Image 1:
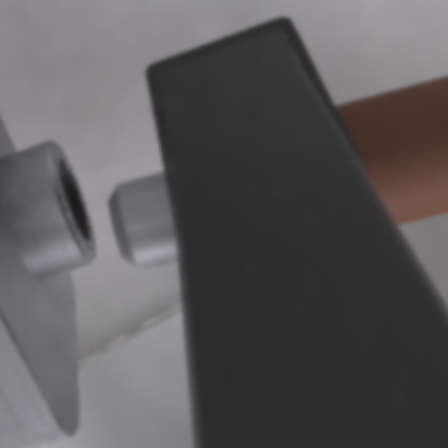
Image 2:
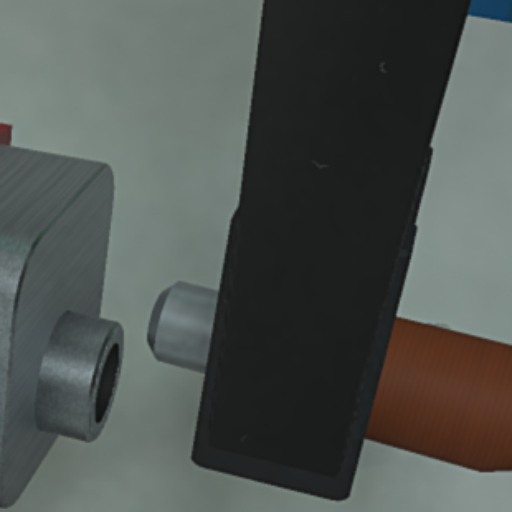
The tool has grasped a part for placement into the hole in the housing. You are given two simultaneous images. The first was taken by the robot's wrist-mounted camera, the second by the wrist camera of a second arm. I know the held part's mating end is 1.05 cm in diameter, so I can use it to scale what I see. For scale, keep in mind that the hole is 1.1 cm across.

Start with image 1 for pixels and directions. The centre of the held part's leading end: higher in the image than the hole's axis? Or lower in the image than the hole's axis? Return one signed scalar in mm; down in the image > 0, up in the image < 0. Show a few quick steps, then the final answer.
Tip at (116, 230), hole at (74, 200)
Gap along the axis ≈ 5.3 mm
Pushed straight in, it lands at (74, 244)
Its miss has a component of 42.1 px down in the image
Scale that way ≈ 8.26 px/mm
Offset = 42.1 / 8.26 = 5.1 mm
Answer: +5.1

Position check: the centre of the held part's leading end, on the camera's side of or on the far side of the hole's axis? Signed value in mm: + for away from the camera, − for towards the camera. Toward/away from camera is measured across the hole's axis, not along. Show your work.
Image 1: tip at (116, 230), hole at (74, 200)
Image 2: tip at (157, 317), hole at (106, 383)
Let g be the gap along the axis, d the offset away from image 1's camera, and s the offset downward in image 1
s ≈ 5.1 mm
In image 1 it looks 3.5 mm out along the axis: 0.98 g + 0.18 d = 3.5
In image 2 it looks -9.5 mm across the axis (down is positive): 1.0 d - 0.02 s = -9.5
Solving: g = 5.3 mm, d = -9.4 mm
Answer: -9.4

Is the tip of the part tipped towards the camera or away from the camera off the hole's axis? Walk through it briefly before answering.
If it were straight, the part would be seen about 81° from end-on
It's seen about 84° from end-on
Its back end leans 84 - 81 = 3° away from the camera, so its tip points towards the camera
Answer: towards

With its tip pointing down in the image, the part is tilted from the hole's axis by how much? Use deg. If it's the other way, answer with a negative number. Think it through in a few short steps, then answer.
Tip at (116, 230)
30 mm back along its center line: (369, 163)
If it were straight, that would be at (365, 145)
The difference has a component of 19.7 px down in the image
At about 8.94 px/mm, that's 19.7 / 8.94 = 2.2 mm
Its back end leans asin(2.2 / 30) = 4° that way, so its tip points up in the image
Answer: -4
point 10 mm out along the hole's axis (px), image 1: (148, 174)
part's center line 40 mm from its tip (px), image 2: (489, 406)
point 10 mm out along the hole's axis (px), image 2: (181, 400)
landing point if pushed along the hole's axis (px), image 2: (117, 309)
